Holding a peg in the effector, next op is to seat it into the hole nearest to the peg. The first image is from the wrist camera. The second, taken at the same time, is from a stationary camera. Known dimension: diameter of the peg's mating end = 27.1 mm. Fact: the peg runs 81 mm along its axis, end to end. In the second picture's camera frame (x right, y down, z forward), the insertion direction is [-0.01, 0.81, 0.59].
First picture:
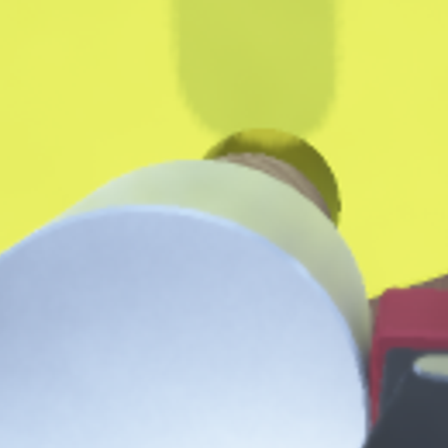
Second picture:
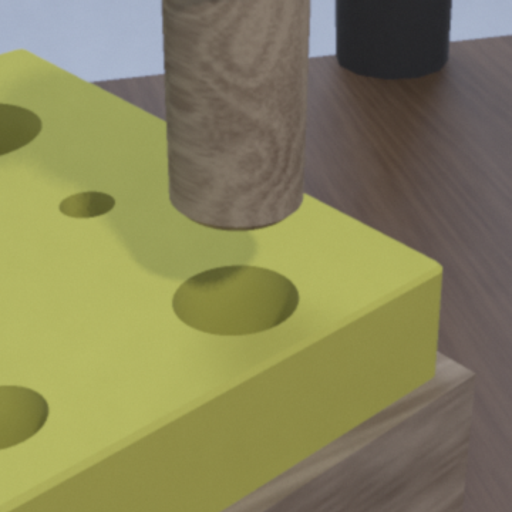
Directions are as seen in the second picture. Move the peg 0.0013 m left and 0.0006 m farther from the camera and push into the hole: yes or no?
No. Tilt the peg's back end 3° left, pivoting on its tip. Then make that move, and guide it straight in.
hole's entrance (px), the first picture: (264, 205)
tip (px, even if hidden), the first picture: (248, 237)
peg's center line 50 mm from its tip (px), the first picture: (201, 326)
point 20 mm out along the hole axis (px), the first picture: (245, 226)
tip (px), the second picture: (236, 203)
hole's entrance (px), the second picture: (235, 298)
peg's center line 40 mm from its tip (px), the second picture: (236, 7)
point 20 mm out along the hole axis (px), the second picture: (230, 217)
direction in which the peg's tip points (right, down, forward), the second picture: [-0.06, 0.82, 0.57]
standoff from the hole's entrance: 0.0236 m
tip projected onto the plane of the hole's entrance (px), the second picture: (242, 300)
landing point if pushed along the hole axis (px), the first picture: (270, 210)

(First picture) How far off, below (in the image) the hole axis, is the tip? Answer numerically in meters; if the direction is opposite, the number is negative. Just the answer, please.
0.0010

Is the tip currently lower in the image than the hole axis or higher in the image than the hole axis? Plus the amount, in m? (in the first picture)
lower, 0.0010 m
